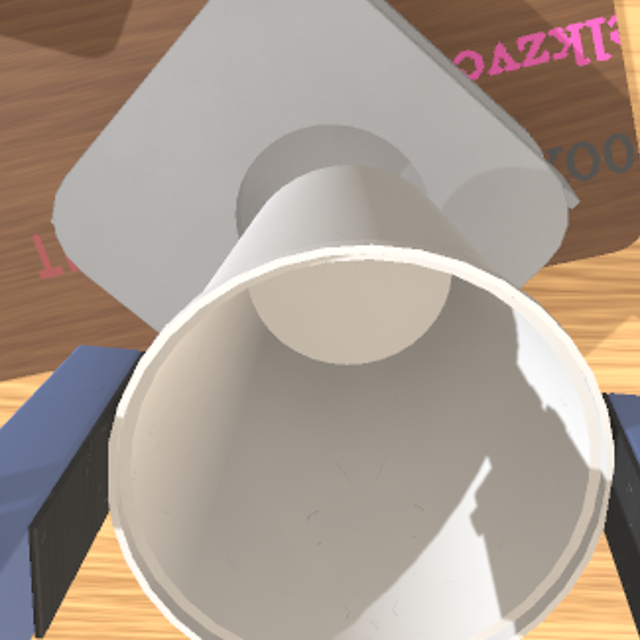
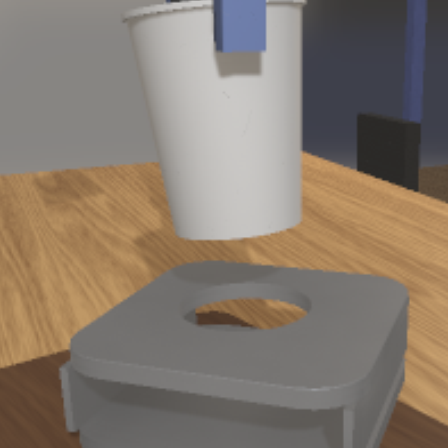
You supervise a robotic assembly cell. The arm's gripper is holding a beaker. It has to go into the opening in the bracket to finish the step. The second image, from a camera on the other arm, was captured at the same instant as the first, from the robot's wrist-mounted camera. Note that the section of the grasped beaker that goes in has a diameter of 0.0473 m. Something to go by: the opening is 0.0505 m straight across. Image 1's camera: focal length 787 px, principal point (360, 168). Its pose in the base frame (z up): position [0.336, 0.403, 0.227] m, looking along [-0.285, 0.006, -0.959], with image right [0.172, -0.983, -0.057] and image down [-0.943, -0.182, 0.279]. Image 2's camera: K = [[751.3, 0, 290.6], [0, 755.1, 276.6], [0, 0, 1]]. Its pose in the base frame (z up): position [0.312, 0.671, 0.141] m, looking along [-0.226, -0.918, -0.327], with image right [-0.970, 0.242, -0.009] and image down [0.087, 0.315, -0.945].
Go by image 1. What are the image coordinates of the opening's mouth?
(332, 219)
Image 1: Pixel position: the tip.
(349, 268)
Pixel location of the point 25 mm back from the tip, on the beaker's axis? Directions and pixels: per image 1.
(352, 315)
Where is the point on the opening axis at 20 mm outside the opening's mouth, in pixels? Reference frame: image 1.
(325, 249)
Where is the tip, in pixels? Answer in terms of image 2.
(238, 225)
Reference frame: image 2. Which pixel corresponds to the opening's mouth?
(245, 305)
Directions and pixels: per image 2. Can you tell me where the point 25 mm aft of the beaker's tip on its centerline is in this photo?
(231, 158)
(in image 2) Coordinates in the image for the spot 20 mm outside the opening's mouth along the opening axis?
(243, 254)
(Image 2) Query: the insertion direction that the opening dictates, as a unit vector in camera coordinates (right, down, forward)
[0.01, 0.95, 0.33]
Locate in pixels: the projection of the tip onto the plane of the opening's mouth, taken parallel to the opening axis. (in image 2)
(241, 299)
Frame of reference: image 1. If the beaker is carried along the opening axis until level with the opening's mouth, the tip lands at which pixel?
(357, 222)
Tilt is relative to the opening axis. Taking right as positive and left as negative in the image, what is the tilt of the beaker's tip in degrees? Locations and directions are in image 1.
-4.6°
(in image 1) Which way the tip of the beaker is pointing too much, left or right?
It points too much to the left.
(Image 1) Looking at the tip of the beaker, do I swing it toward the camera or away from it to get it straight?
Toward
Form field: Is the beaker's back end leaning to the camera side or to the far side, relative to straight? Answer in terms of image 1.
The back end leans 4.0° to the camera side.
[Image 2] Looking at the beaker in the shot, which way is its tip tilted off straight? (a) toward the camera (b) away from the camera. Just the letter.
a
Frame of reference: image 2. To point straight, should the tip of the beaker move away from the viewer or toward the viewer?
away
